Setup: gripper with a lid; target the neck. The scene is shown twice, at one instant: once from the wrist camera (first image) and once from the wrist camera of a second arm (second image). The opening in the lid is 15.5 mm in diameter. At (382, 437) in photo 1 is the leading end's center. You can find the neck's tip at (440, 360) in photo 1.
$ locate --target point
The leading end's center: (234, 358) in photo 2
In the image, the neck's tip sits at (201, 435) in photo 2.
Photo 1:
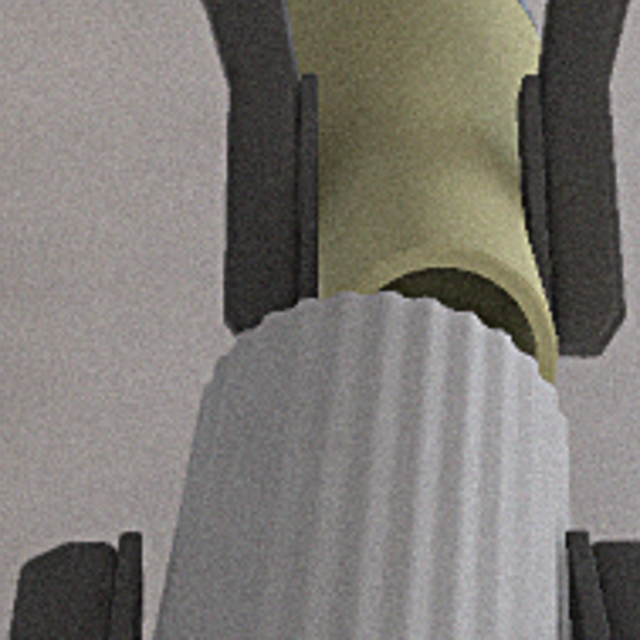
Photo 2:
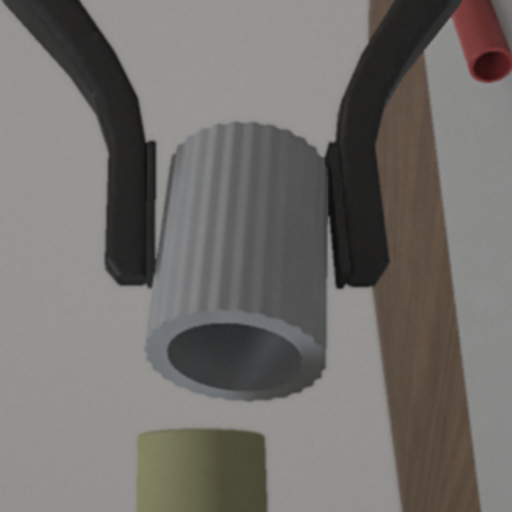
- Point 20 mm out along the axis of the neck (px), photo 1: (470, 531)
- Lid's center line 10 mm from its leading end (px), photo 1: (368, 579)
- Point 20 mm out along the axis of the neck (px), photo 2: (199, 258)
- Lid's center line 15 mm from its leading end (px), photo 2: (242, 249)
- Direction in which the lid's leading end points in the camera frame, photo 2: [-0.12, 0.74, -0.66]
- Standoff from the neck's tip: 8.5 mm
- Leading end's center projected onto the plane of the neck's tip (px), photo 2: (236, 436)
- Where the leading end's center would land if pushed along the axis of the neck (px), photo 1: (375, 370)
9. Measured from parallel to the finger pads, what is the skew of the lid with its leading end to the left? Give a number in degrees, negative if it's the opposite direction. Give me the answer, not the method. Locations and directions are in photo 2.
+7
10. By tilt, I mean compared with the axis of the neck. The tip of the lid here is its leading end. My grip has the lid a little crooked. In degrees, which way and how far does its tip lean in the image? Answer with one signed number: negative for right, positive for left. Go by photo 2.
5°
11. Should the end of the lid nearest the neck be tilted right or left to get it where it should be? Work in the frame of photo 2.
right
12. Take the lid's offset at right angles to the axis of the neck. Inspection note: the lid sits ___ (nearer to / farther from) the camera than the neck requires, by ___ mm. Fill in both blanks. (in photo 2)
Farther from, 0.9 mm
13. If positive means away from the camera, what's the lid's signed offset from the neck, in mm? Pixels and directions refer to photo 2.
+0.9 mm
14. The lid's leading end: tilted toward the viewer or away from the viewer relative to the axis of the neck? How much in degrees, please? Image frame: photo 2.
19 degrees toward
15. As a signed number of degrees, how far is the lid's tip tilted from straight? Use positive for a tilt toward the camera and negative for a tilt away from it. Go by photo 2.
+19°
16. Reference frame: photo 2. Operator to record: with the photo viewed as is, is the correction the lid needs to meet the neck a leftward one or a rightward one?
Leftward
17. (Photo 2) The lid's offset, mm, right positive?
3.9 mm
